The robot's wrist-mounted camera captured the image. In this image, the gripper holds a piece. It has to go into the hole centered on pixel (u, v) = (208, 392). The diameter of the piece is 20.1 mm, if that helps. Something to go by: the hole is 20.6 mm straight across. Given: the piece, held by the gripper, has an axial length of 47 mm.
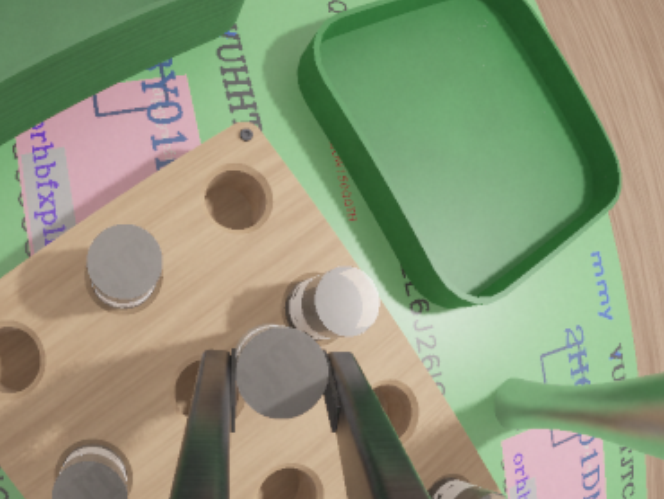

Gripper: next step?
Swing the piece's rear end 11.5° right and 4.5° up in the image, pivoting on its tip. Move the piece 16.4 mm left and 10.8 mm down in the image. Then slide it straight in.

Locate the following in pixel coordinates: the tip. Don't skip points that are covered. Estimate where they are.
[267, 357]

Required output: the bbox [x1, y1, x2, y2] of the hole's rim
[175, 359, 240, 425]

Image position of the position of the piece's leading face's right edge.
[297, 357]

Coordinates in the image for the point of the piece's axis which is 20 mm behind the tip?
[272, 363]

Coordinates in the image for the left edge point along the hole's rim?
[175, 392]

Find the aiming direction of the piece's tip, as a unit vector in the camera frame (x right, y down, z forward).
[-0.01, 0.01, 1.00]

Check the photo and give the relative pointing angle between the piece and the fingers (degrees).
27.8

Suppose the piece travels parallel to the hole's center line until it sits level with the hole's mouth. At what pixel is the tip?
[259, 357]
